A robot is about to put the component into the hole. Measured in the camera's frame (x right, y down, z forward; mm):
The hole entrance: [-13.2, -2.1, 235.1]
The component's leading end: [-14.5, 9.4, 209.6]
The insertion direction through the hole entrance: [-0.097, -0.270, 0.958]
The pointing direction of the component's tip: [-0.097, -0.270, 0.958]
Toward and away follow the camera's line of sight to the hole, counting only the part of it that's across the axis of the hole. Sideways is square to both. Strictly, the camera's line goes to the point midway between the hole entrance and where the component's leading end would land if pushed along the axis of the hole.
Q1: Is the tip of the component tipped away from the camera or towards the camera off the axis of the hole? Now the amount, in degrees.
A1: 0°

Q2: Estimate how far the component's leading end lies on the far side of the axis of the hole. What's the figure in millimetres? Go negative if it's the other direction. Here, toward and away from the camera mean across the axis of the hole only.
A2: 3.7

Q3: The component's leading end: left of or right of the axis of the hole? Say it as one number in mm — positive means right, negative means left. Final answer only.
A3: -4.4
